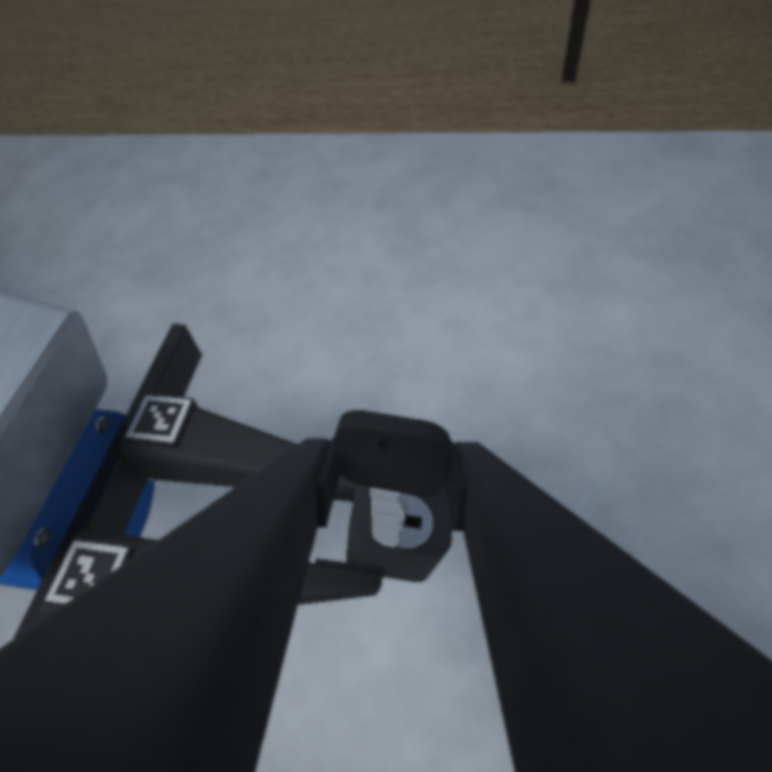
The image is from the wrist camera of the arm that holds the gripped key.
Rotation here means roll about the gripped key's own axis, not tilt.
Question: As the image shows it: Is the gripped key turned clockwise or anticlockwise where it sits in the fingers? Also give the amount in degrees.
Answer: Clockwise, 10°
